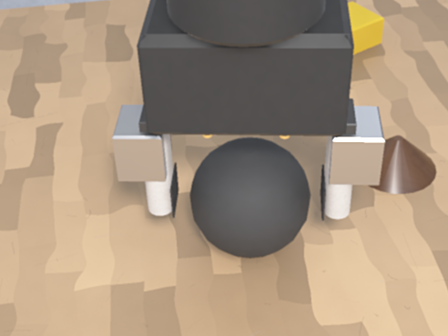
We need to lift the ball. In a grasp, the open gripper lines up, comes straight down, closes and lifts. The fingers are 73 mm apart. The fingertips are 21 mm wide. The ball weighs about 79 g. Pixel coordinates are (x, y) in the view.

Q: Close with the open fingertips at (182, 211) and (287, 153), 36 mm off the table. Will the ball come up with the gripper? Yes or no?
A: Yes
